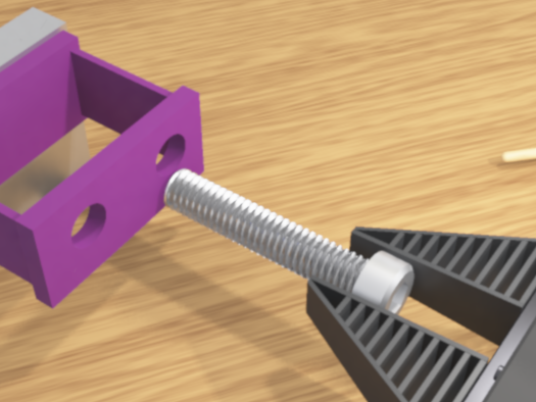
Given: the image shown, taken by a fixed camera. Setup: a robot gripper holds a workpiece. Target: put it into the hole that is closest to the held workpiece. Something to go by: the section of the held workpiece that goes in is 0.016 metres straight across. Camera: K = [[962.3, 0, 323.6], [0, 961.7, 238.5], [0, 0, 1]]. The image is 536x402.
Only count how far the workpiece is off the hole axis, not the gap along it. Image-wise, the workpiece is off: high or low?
Low
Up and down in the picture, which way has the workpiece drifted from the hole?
Down
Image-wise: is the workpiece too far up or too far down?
Too far down
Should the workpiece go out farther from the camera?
No
